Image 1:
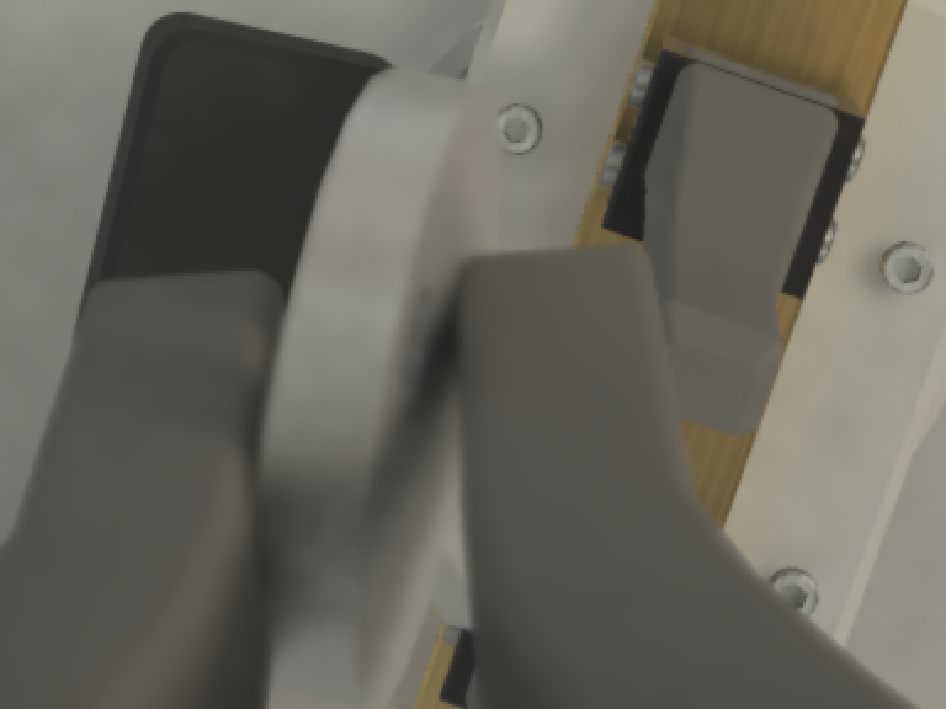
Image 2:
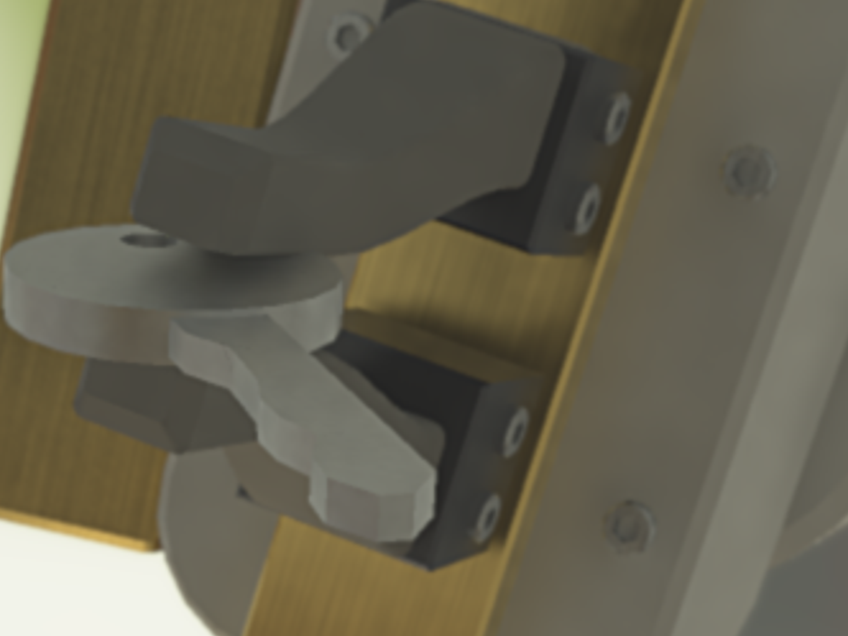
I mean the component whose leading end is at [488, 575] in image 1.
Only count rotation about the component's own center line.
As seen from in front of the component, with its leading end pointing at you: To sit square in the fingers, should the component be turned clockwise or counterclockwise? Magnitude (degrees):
Clockwise, 16°

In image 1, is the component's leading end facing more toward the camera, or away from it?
Away
